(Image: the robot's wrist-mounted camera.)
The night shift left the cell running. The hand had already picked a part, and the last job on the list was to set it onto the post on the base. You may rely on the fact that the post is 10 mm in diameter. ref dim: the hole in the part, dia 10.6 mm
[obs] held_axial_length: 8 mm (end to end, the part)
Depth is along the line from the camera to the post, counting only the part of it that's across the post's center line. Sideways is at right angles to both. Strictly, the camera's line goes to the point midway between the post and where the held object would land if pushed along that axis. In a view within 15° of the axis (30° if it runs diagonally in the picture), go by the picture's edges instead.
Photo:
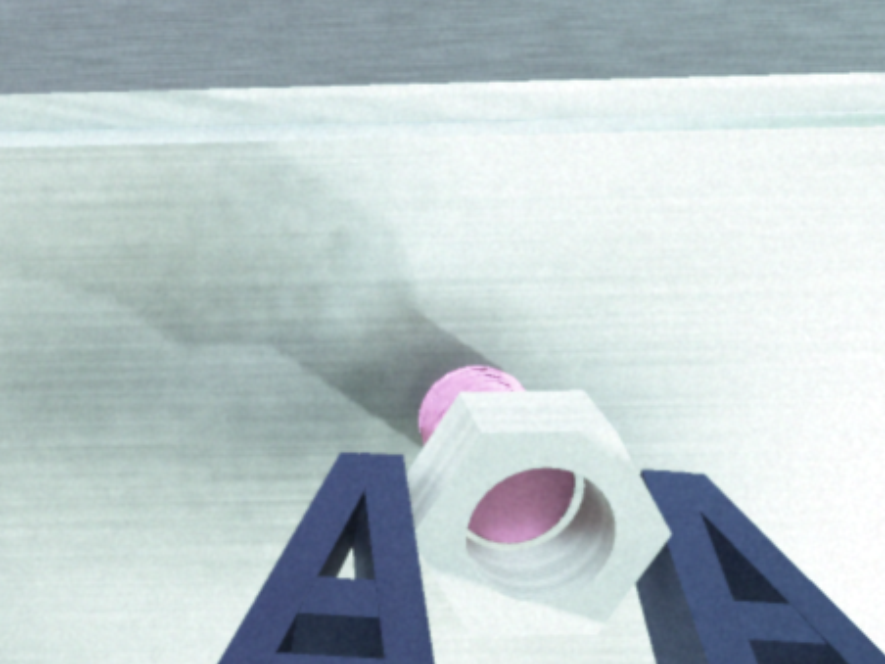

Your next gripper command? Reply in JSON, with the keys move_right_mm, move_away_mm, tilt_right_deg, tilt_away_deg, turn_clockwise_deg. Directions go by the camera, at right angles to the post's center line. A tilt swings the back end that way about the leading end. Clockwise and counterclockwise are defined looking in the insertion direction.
{"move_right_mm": -0.1, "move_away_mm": 0.1, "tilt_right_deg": 0, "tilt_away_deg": 0, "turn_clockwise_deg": 0}
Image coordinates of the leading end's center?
(514, 488)
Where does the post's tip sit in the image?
(513, 489)
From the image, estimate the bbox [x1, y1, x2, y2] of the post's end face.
[451, 432, 576, 545]
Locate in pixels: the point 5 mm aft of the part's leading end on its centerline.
(529, 515)
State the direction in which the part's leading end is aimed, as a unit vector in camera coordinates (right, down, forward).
[0.03, -0.33, 0.94]
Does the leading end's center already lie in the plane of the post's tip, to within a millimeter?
Yes
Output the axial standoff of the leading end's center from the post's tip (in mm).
0.2
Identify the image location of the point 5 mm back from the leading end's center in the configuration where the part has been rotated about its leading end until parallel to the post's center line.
(529, 515)
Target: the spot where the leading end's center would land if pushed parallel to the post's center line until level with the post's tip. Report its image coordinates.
(513, 487)
